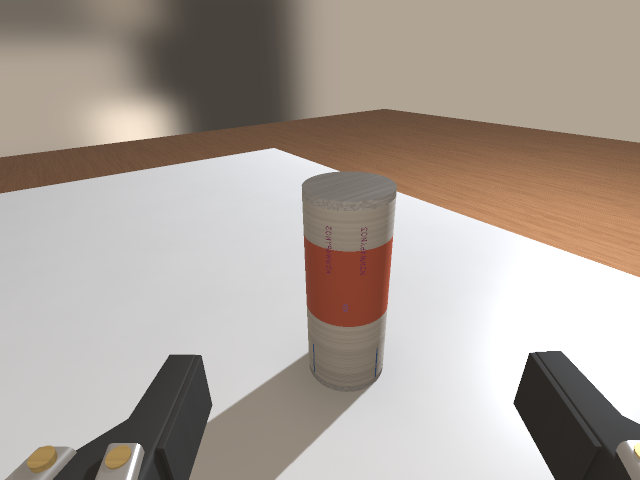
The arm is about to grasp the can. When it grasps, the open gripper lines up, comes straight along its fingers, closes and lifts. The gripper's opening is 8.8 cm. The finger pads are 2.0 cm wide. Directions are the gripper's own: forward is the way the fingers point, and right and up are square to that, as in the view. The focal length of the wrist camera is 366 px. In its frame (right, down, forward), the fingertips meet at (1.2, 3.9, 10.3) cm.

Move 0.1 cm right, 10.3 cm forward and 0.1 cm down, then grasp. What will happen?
A finger catches its edge, and pushes it aside.

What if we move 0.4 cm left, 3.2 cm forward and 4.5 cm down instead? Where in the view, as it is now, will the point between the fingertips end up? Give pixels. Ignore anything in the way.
(343, 396)

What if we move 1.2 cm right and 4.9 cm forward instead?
(382, 283)
